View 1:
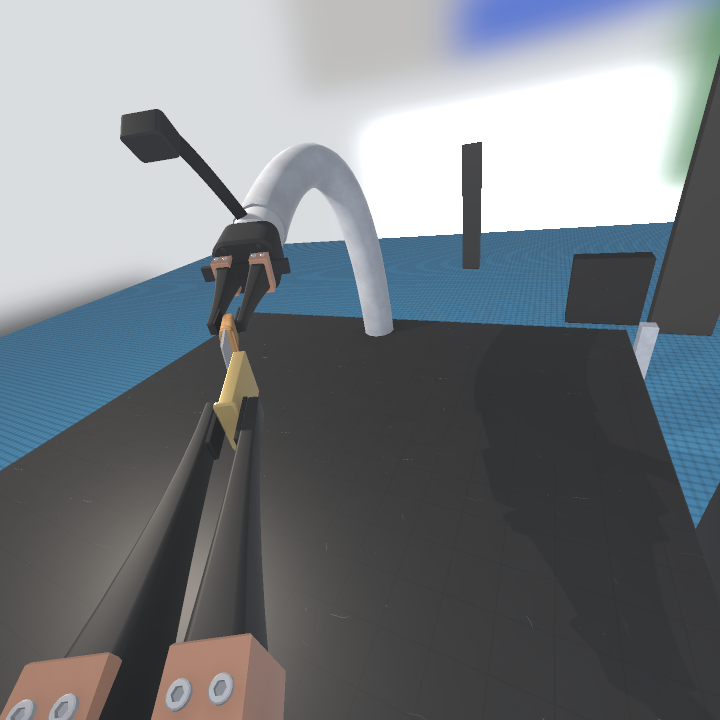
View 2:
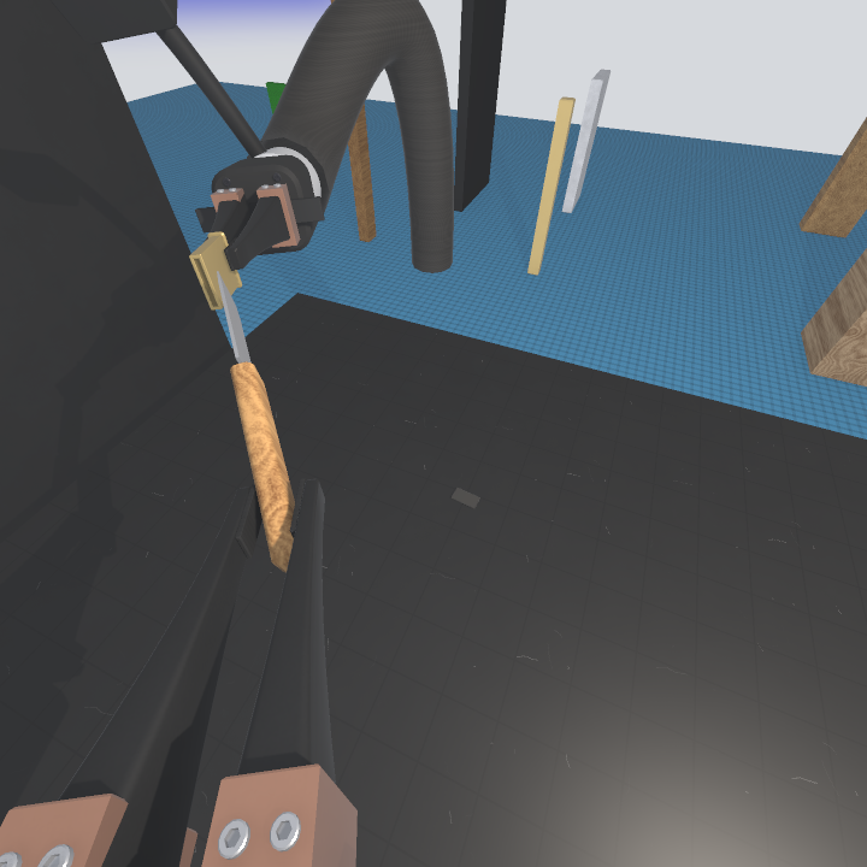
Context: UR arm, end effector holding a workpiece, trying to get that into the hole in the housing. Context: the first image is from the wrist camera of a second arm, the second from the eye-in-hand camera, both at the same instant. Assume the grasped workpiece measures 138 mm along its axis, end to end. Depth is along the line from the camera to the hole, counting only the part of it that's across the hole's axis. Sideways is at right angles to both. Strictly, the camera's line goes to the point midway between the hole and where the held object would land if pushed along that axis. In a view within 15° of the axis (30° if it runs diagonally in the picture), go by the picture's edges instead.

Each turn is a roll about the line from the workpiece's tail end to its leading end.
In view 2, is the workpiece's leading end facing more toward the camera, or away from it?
away
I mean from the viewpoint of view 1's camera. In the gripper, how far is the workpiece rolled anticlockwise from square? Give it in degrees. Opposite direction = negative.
3
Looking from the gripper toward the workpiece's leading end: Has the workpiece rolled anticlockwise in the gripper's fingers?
no
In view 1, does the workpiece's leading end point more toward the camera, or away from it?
toward
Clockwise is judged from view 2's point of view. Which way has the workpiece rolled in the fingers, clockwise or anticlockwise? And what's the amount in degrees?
clockwise, 3°
